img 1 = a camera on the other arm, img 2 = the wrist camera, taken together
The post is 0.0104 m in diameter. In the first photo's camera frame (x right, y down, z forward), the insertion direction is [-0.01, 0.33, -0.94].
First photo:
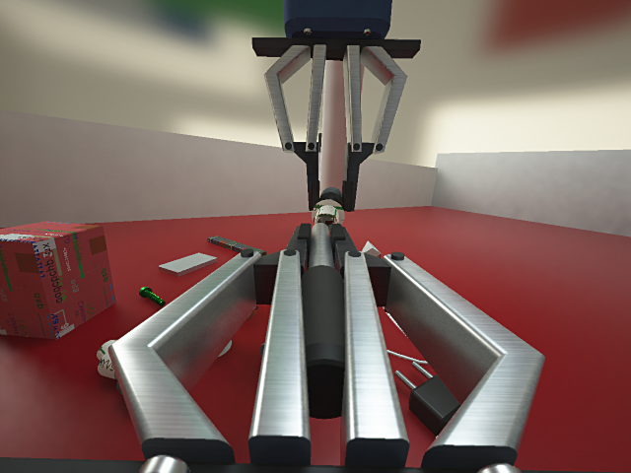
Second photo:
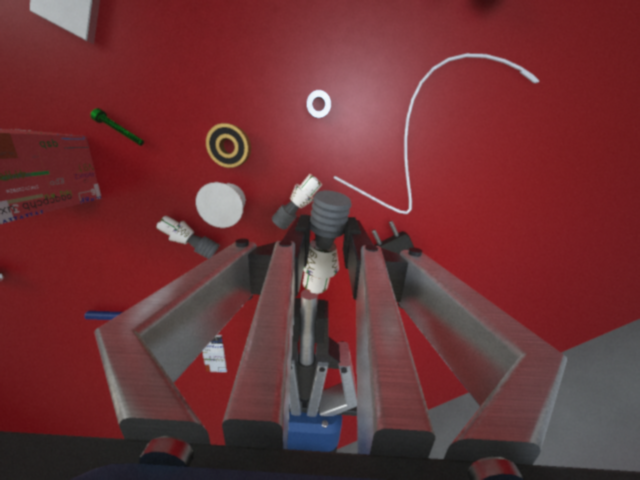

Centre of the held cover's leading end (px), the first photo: [325, 224]
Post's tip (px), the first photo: [320, 231]
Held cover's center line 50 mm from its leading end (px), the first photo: [331, 200]
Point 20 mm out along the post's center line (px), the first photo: [320, 221]
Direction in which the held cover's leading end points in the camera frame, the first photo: [-0.12, 0.44, -0.89]
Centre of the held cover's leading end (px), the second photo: [315, 284]
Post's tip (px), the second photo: [309, 294]
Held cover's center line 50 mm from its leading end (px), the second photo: [330, 209]
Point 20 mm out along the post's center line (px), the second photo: [310, 266]
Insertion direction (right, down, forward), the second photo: [-0.05, 0.90, 0.44]
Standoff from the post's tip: 8.8 mm
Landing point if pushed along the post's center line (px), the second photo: [314, 296]
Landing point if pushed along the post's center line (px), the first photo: [326, 229]
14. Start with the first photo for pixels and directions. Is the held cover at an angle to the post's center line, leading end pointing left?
Yes
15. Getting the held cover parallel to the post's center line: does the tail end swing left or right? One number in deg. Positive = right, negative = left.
-7
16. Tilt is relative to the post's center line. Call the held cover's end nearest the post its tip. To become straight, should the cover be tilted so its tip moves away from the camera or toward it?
It should be tilted so its tip moves toward the camera.
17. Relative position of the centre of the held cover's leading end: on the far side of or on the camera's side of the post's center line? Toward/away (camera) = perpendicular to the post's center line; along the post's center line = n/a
Camera's side
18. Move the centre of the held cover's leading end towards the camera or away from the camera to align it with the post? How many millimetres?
Away, 1.2 mm
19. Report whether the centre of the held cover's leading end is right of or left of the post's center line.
Right
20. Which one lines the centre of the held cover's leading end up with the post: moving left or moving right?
Left
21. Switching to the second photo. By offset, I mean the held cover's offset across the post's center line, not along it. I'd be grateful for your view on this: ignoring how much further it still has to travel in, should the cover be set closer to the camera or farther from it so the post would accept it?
farther
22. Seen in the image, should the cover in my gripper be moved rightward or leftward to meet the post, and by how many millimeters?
Leftward, 3.4 mm
